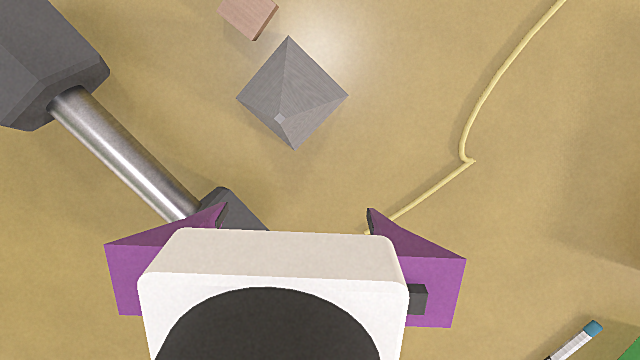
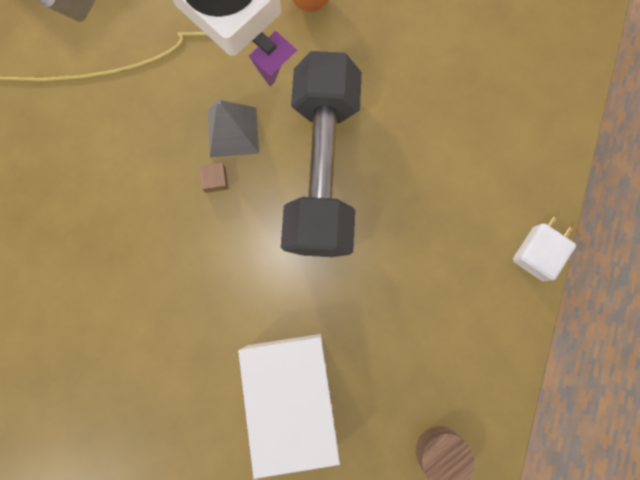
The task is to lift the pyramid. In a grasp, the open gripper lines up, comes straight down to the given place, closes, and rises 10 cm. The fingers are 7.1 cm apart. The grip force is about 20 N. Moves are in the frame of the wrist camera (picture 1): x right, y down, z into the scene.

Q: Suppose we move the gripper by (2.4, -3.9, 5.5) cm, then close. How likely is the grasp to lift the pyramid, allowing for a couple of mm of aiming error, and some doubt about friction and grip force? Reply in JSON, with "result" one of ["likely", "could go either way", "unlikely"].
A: {"result": "unlikely"}

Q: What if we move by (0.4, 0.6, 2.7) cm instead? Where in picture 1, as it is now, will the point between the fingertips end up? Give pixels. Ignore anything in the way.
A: (307, 214)

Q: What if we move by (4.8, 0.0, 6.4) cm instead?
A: (372, 201)
